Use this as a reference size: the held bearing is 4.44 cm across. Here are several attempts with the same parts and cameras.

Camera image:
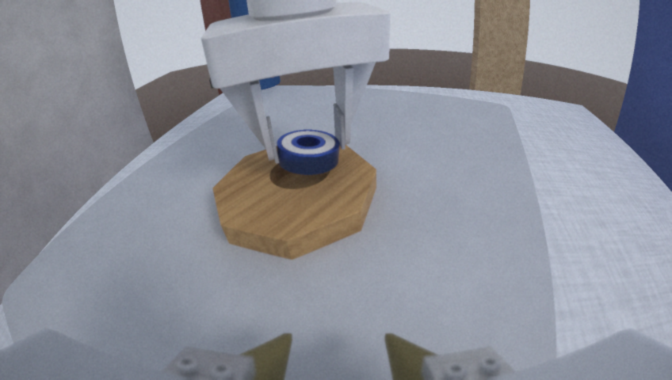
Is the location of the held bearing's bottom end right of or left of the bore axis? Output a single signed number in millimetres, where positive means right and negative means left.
+7.4
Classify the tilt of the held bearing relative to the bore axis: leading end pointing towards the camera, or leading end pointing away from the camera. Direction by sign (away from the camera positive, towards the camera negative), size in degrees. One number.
0
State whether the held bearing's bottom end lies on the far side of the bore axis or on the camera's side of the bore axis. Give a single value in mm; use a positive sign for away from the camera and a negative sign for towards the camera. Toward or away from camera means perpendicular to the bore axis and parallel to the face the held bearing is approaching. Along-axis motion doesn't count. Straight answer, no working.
+1.8
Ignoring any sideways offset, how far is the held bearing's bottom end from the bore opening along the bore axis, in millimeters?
7.7 mm

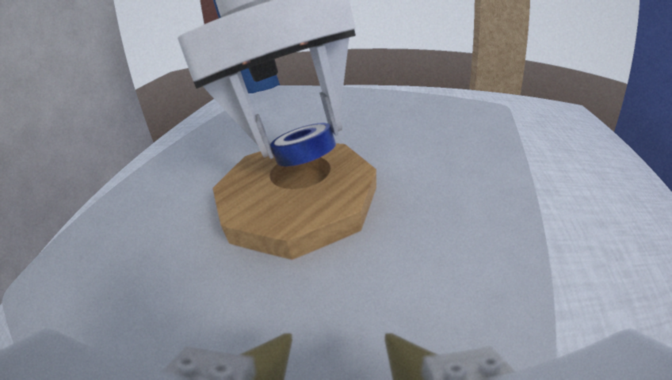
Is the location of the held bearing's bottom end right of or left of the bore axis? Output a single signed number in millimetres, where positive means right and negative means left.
+6.5
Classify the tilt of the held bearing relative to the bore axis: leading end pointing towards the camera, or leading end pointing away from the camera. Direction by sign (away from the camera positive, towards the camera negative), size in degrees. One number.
-11
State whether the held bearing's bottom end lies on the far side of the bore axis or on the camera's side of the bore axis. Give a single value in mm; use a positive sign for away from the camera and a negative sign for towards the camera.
+0.1
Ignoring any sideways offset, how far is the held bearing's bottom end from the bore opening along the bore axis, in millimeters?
14.3 mm

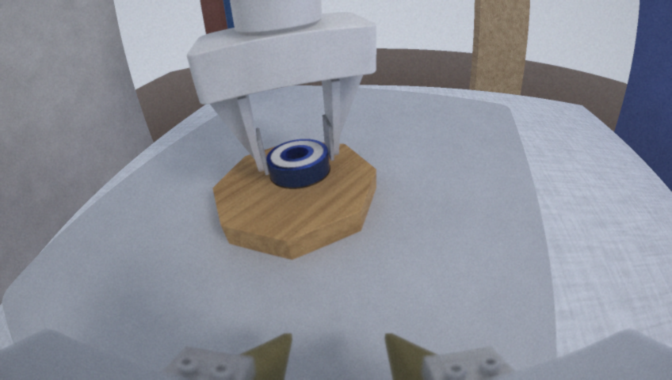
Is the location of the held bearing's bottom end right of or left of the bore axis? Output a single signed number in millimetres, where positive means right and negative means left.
0.0
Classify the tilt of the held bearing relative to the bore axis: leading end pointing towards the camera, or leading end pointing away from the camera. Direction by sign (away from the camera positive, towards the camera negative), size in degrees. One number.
0
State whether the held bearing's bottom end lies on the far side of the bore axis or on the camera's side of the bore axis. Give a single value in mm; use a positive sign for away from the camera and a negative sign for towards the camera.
0.0
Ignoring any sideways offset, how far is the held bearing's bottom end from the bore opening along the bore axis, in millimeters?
1.2 mm
